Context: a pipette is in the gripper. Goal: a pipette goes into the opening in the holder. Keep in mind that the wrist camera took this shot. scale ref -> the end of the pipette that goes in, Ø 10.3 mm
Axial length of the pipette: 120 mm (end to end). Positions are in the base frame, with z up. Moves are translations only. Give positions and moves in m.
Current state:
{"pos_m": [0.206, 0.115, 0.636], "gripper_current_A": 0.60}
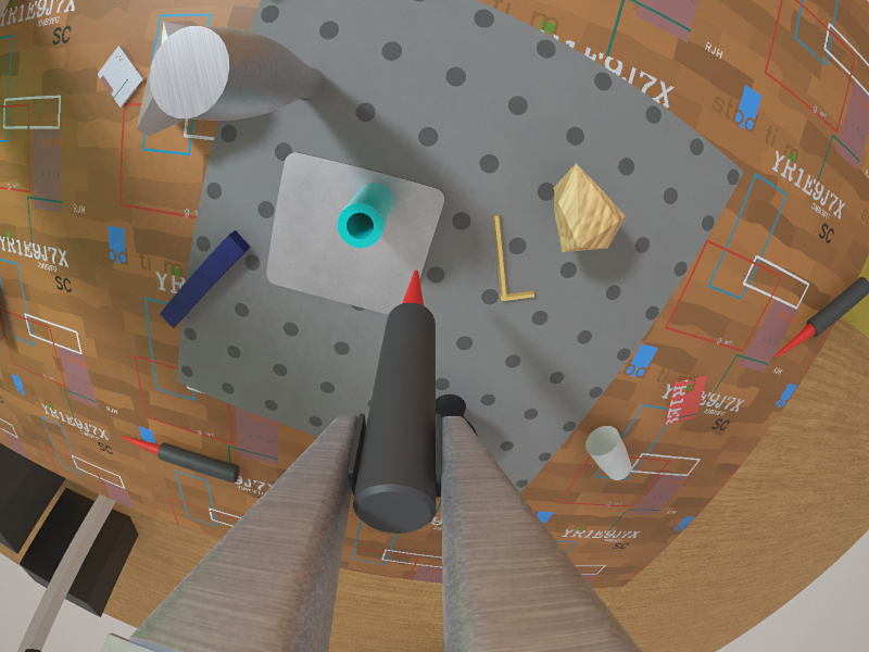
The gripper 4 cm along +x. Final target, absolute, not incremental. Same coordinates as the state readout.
[0.246, 0.115, 0.636]

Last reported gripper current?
0.60 A
